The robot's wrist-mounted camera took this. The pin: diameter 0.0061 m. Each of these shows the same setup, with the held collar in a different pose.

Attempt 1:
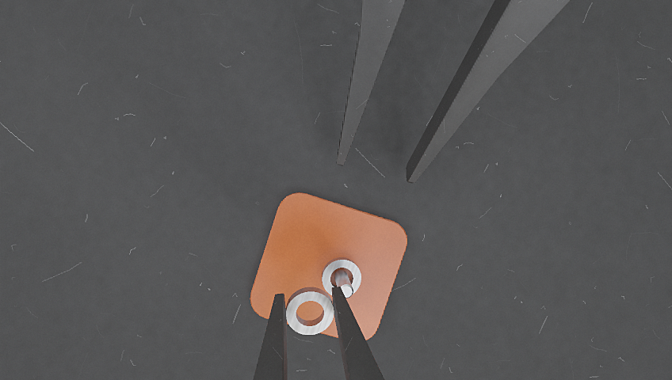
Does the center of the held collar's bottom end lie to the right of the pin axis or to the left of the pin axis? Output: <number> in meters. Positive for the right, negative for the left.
-0.0155

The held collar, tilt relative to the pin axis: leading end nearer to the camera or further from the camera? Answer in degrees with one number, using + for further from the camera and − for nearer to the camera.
-6

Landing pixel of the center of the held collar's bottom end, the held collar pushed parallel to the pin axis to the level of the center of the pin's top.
(308, 296)

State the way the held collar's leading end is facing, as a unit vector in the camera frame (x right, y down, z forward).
[-0.11, -0.23, 0.97]

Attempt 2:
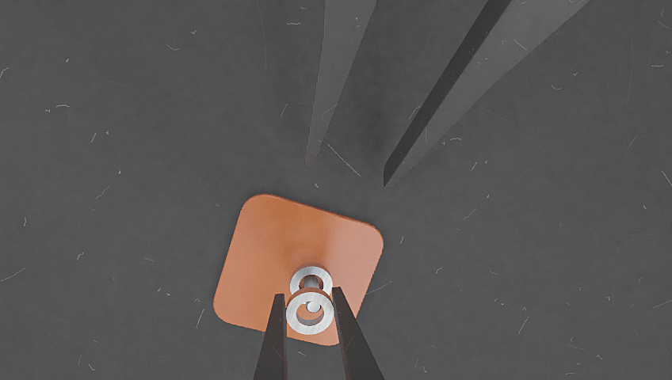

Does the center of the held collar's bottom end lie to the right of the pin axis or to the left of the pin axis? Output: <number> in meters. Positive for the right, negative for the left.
-0.0016

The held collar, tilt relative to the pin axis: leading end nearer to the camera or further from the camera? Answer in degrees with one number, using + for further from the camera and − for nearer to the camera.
0

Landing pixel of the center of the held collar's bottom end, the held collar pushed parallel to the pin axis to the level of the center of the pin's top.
(309, 307)

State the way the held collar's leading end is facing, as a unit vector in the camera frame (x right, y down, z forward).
[-0.10, -0.26, 0.96]
